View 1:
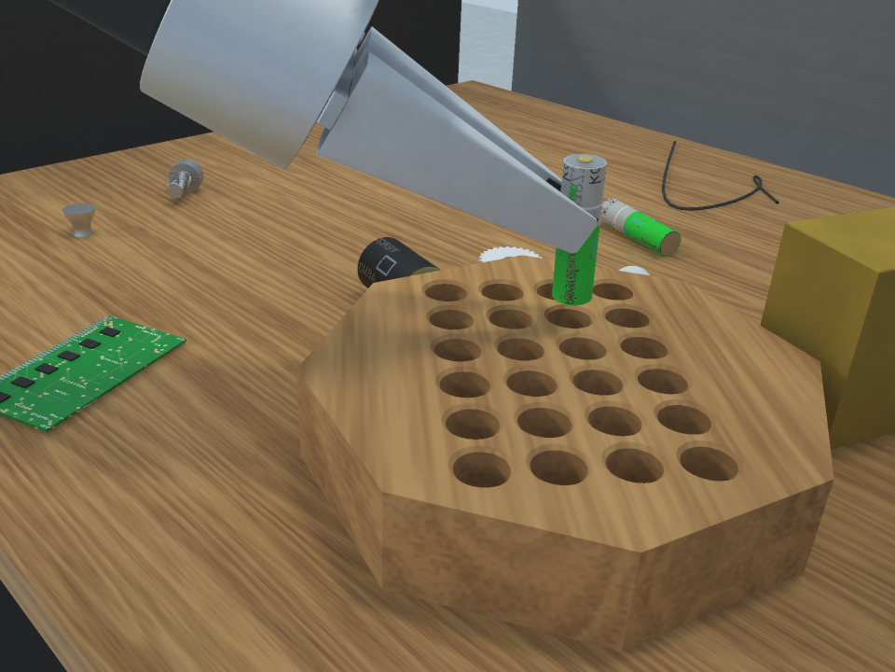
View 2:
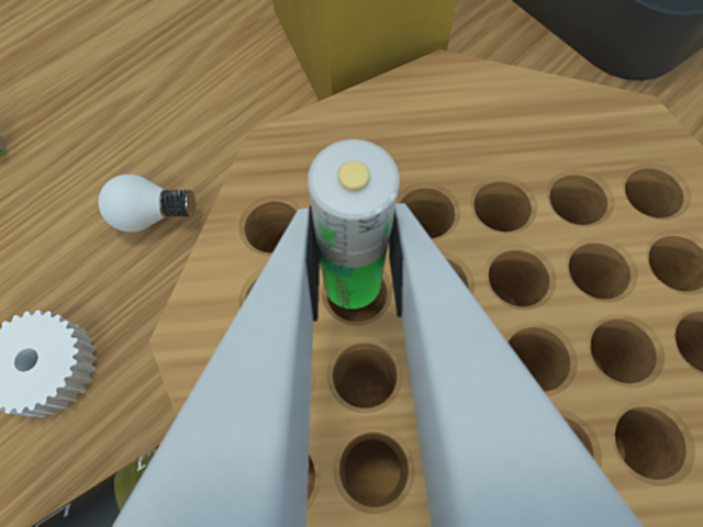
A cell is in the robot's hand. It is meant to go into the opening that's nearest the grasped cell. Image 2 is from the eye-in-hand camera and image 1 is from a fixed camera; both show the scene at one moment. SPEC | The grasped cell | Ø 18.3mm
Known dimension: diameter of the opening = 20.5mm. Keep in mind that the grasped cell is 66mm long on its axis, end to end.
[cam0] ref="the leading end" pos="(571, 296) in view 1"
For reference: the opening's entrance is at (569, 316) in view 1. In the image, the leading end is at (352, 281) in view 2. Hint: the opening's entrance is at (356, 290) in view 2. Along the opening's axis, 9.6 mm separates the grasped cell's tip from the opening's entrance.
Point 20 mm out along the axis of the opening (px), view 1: (574, 277)
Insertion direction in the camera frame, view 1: [-0.04, 0.87, 0.49]
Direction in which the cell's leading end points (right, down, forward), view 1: [-0.01, 0.86, 0.52]
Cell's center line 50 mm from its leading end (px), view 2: (353, 210)
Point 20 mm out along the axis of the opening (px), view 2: (355, 269)
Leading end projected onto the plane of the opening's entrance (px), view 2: (353, 290)
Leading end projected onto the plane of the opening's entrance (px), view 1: (569, 314)

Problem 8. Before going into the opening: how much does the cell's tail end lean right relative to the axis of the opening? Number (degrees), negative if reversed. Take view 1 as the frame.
-1.2

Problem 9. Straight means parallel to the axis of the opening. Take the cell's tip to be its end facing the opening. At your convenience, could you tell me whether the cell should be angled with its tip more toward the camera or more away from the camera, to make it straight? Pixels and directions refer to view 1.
Toward

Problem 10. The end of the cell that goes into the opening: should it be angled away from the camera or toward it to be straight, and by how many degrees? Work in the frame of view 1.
Toward the camera, 1.9°

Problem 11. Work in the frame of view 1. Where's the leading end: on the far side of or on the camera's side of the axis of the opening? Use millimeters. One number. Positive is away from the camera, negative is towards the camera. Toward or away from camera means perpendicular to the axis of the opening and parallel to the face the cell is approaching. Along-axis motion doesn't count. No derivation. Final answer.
1.2

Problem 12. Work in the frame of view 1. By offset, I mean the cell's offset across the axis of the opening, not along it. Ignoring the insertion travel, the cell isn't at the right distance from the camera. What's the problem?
It's too far from the camera.
